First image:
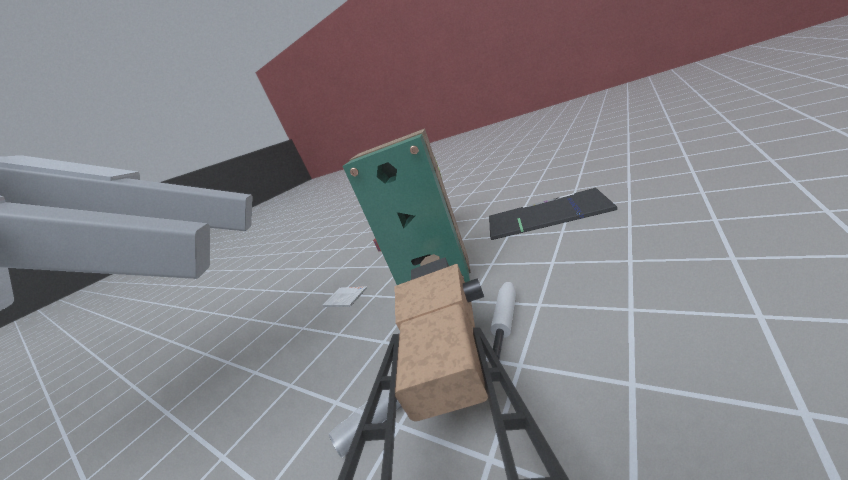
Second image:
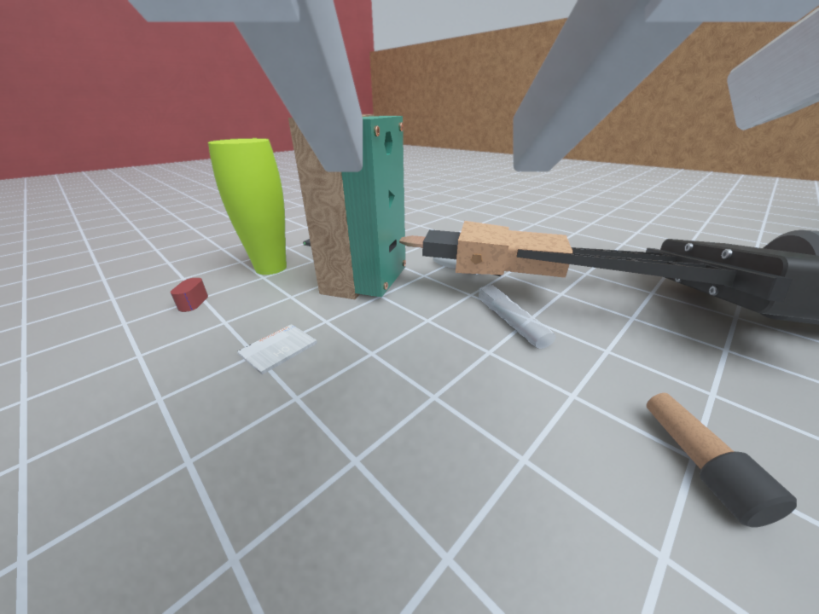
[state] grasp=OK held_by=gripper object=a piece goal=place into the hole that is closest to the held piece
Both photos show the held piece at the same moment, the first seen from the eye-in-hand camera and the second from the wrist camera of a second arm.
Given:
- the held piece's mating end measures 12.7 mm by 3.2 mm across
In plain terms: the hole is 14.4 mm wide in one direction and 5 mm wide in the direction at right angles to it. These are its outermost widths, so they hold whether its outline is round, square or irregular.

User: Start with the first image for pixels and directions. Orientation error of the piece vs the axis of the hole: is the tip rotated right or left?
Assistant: left

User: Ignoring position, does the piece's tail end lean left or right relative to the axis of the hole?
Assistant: right

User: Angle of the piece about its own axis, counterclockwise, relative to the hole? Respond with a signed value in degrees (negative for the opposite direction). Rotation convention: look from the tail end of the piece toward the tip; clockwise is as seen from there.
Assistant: 2.3

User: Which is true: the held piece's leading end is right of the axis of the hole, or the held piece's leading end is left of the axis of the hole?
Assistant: right

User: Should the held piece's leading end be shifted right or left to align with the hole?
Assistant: left

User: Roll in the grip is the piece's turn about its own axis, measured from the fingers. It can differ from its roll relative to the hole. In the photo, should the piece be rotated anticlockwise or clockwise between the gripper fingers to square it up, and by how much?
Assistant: It should be rotated 17.3° clockwise between the fingers.

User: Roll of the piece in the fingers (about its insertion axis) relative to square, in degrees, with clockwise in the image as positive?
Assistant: -17.3°

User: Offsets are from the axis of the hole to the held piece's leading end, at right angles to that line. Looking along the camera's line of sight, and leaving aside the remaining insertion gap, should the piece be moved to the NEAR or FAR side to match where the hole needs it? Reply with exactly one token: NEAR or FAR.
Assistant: FAR

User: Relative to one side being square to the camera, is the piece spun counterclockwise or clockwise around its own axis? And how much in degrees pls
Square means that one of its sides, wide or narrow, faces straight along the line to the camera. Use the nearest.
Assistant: counterclockwise, 17.3°
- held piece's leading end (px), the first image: (430, 256)
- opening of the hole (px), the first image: (421, 259)
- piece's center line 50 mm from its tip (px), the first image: (433, 303)
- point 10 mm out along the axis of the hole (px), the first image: (420, 267)
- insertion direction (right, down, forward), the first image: [0.05, -0.41, 0.91]
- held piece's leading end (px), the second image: (400, 240)
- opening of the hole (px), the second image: (392, 245)
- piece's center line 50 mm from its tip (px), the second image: (476, 247)
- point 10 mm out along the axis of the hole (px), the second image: (407, 247)
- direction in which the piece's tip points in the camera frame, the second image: [-0.97, -0.13, 0.20]
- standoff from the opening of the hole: 3.2 mm
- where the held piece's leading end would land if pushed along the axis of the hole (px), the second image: (396, 239)
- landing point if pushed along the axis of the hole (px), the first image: (430, 254)
